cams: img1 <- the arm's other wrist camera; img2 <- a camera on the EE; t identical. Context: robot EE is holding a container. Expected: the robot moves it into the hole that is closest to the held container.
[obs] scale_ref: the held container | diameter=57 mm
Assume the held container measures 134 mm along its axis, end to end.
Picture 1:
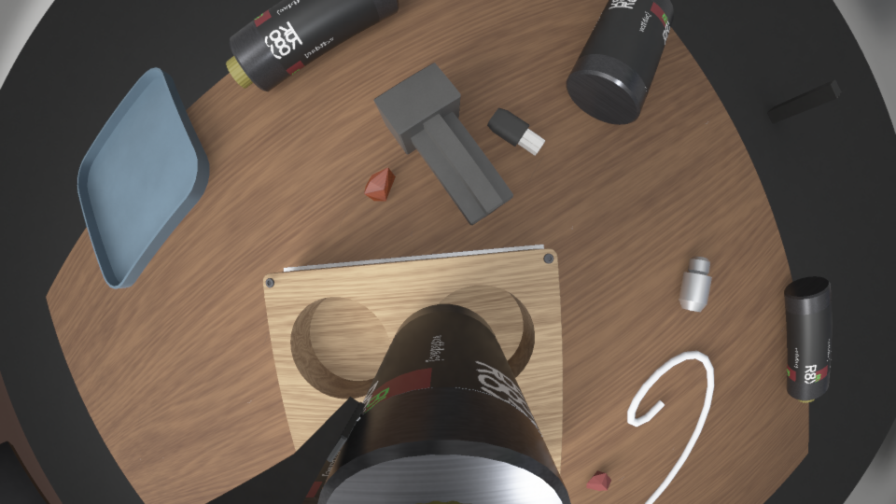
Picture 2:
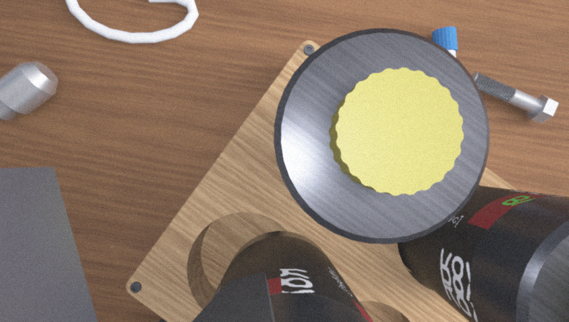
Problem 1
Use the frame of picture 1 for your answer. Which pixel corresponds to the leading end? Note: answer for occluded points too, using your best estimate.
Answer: x=445, y=354
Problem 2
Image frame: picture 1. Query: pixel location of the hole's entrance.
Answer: x=480, y=340
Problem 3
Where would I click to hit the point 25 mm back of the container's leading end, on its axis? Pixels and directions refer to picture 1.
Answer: x=444, y=373
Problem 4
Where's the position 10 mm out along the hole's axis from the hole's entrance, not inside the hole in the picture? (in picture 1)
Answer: x=482, y=345
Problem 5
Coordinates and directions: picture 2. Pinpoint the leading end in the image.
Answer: x=280, y=285
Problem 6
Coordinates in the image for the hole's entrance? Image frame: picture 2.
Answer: x=244, y=269
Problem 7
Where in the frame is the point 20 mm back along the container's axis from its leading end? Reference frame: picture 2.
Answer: x=281, y=299
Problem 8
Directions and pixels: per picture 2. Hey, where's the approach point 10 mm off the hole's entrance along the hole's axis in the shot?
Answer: x=242, y=276
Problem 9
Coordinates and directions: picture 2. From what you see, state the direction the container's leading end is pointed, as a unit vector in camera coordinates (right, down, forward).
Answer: [-0.04, 0.05, 1.00]
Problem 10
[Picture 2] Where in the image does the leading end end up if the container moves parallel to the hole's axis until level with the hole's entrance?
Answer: x=280, y=283
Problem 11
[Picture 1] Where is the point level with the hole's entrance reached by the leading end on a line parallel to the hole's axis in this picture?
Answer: x=445, y=353
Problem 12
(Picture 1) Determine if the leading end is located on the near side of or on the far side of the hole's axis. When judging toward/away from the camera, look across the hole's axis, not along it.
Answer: far side
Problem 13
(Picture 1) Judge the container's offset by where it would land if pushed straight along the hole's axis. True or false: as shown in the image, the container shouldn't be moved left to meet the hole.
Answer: True
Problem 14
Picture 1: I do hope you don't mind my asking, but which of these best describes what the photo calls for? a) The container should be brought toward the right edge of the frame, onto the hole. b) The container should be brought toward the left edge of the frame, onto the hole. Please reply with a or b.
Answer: a
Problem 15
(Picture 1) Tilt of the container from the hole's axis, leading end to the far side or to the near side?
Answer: near side
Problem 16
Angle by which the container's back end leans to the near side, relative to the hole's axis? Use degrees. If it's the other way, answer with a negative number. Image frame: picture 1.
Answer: -4
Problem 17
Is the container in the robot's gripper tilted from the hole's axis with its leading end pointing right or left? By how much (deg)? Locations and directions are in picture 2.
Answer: 1° left
